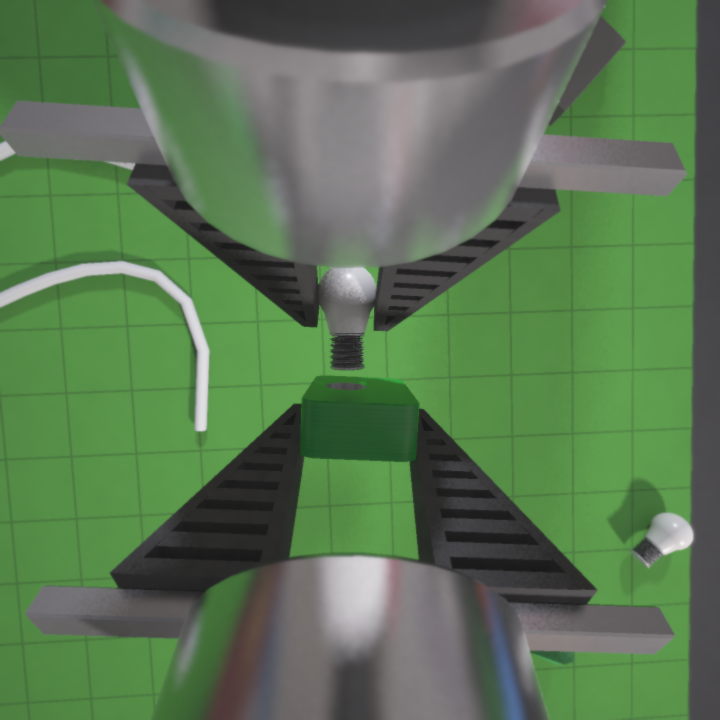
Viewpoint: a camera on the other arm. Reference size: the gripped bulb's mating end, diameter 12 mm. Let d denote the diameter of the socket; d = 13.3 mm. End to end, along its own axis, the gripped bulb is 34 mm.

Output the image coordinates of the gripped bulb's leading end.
[347, 368]

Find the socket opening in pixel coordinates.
[346, 386]

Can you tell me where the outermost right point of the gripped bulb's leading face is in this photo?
[364, 368]

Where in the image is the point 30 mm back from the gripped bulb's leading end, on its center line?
[347, 276]

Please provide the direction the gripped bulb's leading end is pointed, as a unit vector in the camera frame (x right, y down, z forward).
[0.00, 0.99, 0.12]

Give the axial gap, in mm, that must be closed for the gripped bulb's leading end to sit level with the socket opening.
5.8 mm

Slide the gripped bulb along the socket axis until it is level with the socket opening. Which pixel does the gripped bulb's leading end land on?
[346, 385]
